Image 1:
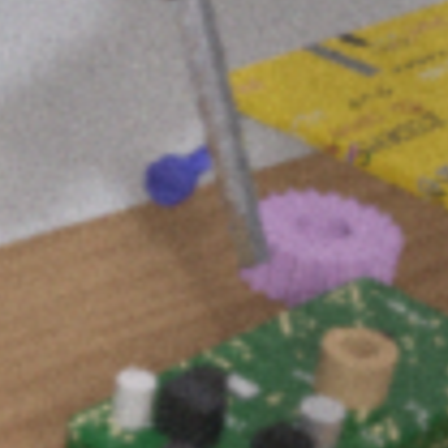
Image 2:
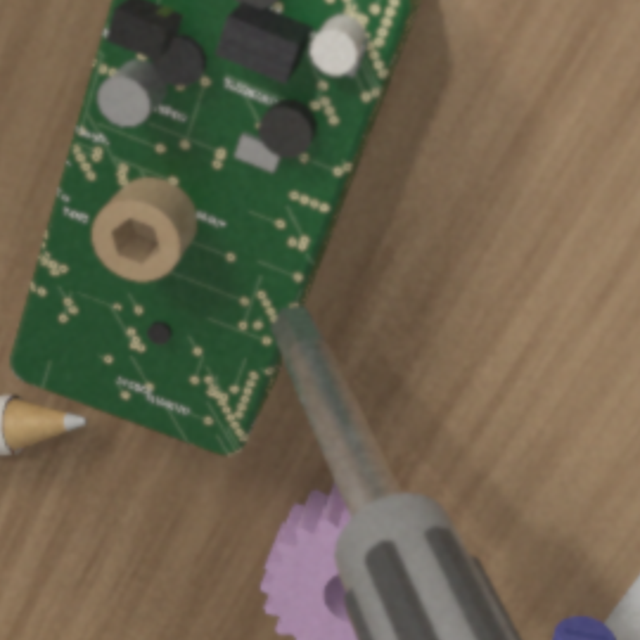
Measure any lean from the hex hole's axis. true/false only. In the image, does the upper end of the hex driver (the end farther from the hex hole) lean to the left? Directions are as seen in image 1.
true

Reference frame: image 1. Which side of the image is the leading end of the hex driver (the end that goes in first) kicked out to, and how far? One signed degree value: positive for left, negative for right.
-24°

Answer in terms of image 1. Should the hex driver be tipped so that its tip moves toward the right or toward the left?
Its tip should move toward the left.

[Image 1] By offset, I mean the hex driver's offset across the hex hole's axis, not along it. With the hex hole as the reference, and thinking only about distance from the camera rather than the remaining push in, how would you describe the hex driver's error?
Further from the camera than the target

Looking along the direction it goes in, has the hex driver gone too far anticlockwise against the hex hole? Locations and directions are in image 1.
Yes

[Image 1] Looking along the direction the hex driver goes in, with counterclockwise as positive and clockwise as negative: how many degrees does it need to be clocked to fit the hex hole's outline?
-18°

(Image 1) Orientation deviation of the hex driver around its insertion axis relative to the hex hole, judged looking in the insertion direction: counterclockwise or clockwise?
counterclockwise

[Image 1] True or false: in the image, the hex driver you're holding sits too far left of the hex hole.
True

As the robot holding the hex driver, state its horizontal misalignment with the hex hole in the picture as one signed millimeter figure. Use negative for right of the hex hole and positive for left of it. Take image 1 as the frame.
+20.1 mm

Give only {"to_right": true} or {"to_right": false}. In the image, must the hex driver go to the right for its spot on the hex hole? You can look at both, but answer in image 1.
{"to_right": true}

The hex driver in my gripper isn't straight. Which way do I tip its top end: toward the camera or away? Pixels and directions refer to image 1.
Toward the camera.
